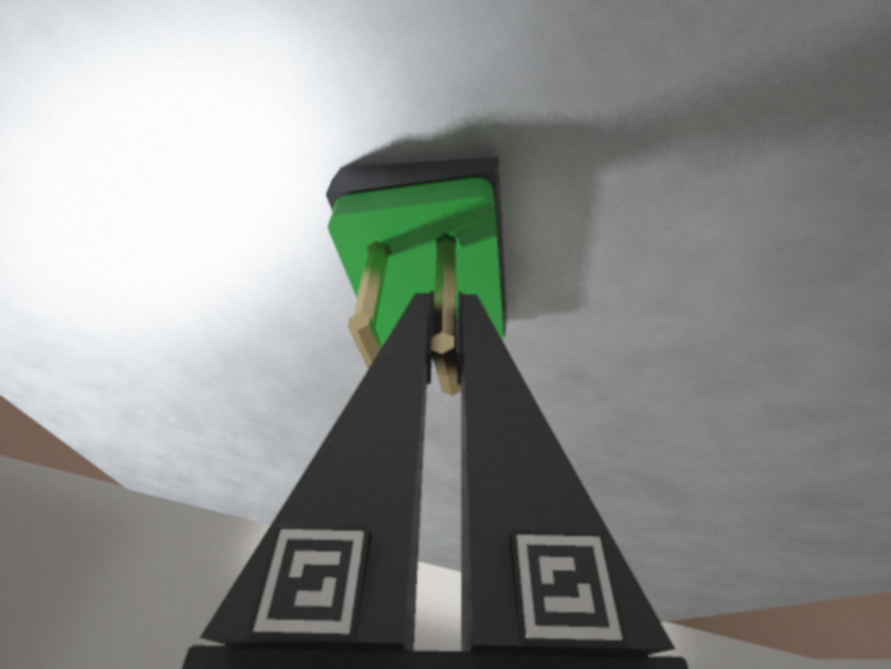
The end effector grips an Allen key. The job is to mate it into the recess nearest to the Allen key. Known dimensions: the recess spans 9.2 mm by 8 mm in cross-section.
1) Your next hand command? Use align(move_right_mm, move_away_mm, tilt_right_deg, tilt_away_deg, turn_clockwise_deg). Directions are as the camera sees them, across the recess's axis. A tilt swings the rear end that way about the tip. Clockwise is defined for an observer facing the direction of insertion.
align(0.1, 0.0, 0, 0, 0)

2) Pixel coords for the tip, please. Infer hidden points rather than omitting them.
(446, 247)

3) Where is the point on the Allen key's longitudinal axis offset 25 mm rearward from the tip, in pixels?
(445, 287)

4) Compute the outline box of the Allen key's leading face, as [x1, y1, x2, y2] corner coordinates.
[438, 240, 454, 254]

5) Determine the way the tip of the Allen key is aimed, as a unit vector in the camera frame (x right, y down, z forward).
[0.02, -0.74, 0.67]

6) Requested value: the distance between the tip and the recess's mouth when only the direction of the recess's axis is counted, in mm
3

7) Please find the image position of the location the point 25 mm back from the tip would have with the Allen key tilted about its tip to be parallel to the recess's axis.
(445, 287)

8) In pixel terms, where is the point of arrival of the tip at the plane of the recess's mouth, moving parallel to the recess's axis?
(446, 243)

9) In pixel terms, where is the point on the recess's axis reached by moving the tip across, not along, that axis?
(447, 247)
